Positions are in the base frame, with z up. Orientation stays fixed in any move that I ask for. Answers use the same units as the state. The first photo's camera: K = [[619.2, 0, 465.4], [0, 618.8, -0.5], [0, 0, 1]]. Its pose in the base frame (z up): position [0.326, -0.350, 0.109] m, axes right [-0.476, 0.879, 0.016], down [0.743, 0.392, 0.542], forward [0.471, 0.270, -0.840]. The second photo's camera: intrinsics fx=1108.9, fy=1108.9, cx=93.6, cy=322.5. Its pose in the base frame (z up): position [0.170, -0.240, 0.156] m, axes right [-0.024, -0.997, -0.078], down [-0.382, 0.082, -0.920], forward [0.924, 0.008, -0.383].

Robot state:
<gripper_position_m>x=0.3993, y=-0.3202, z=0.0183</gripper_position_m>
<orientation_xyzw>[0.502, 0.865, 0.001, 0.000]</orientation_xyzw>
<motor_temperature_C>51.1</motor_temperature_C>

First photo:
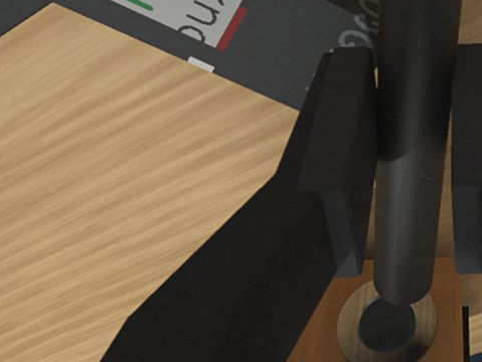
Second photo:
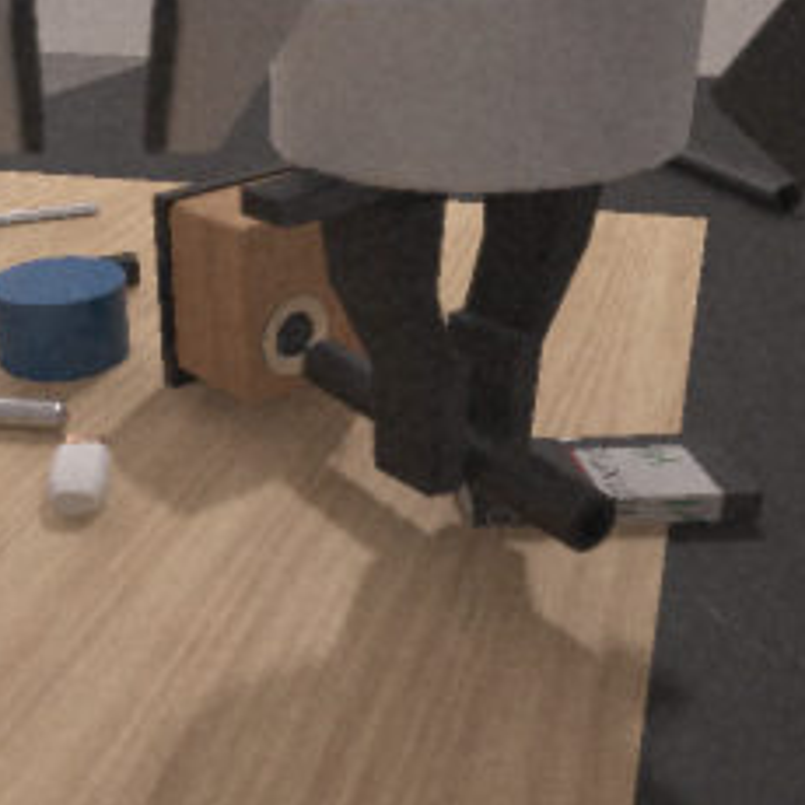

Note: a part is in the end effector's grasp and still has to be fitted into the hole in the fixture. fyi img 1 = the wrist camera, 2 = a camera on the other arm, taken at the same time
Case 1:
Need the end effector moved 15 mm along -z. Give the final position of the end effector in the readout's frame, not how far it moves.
x=0.3993, y=-0.3202, z=0.0033
